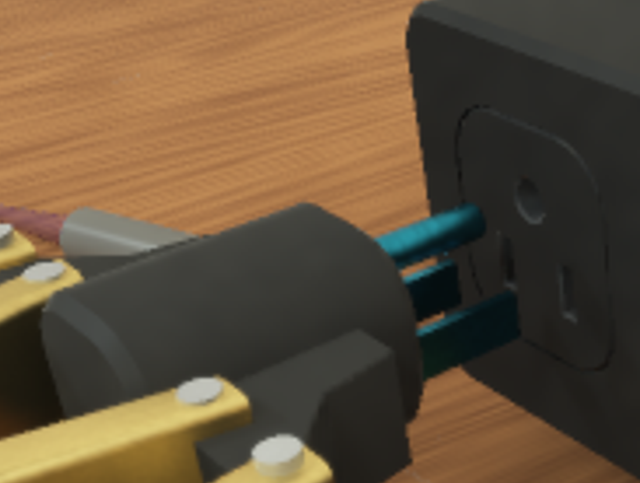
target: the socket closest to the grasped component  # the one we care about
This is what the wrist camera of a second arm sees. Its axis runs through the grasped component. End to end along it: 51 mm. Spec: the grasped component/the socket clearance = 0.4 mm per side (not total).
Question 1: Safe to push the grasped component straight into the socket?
Yes. It's lined up and straight, so guide it straight in.
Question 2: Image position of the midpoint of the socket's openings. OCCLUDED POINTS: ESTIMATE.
[532, 241]
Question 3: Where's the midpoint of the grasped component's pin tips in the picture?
[482, 261]
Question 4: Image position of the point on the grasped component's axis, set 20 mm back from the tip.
[347, 316]
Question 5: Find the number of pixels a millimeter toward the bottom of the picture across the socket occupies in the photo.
7.8
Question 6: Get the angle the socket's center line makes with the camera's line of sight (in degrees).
58
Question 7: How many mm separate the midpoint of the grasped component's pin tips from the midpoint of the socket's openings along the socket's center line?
7.9 mm
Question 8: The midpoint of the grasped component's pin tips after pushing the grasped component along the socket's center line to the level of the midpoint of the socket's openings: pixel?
[531, 240]
